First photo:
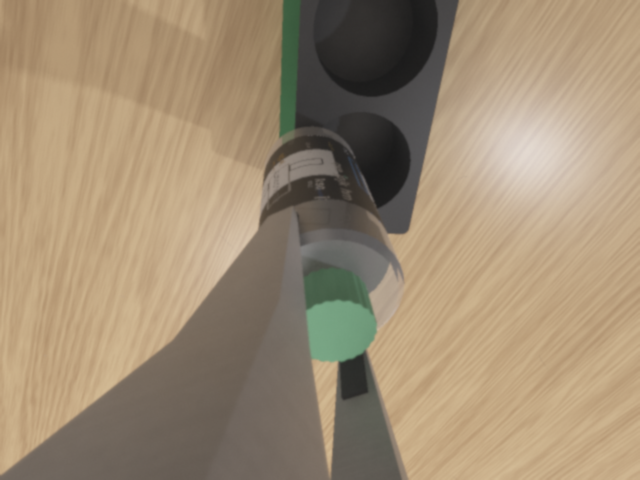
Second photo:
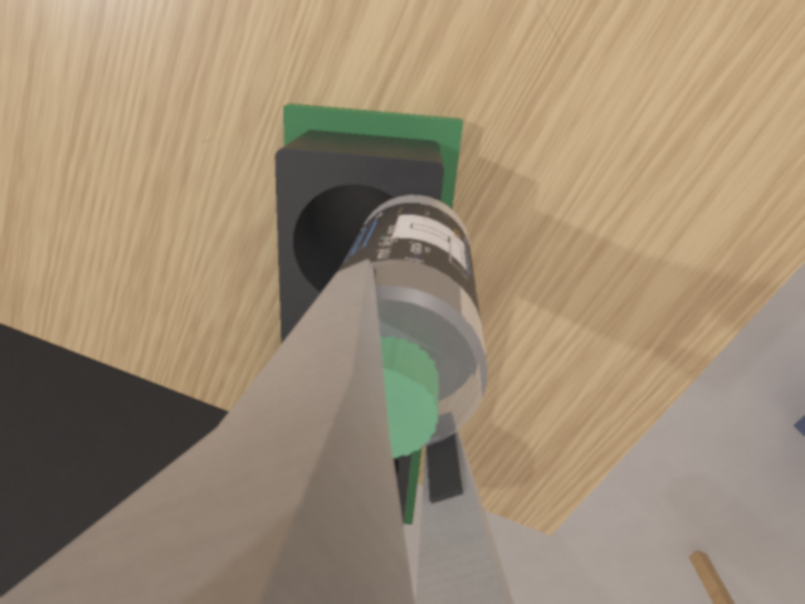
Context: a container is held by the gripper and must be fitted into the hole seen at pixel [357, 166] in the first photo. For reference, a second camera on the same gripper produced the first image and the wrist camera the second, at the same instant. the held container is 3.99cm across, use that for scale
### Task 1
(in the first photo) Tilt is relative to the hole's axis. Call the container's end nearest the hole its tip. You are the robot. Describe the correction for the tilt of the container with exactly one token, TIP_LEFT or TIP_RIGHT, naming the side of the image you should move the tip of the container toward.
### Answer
TIP_RIGHT

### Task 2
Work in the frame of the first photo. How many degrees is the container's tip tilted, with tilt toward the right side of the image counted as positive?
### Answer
-2°

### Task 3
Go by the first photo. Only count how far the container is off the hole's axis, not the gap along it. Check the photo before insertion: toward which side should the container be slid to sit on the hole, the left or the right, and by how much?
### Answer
The right, 21.0 mm

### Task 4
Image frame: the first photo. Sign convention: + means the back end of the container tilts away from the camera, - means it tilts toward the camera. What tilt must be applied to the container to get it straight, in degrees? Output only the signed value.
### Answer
-3

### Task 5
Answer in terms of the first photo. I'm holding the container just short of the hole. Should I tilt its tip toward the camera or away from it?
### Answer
Away from the camera.

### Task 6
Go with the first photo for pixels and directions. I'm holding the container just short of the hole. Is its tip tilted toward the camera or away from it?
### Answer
Toward the camera.
